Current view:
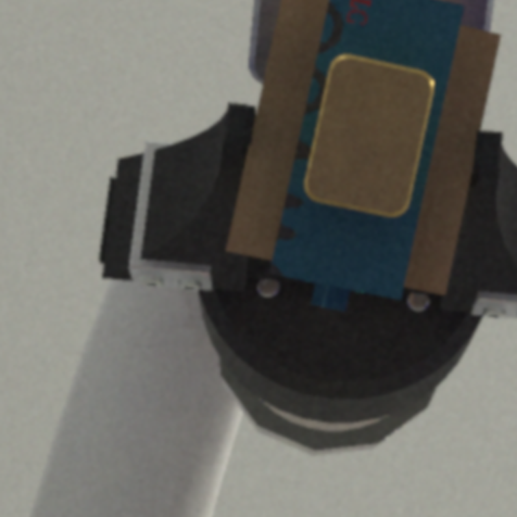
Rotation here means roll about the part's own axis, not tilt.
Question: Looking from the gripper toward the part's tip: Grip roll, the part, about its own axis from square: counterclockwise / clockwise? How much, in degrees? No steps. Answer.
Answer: counterclockwise, 6°

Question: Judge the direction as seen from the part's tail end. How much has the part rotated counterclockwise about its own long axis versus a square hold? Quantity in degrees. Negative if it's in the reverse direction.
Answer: 6

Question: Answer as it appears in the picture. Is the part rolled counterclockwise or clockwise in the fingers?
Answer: clockwise
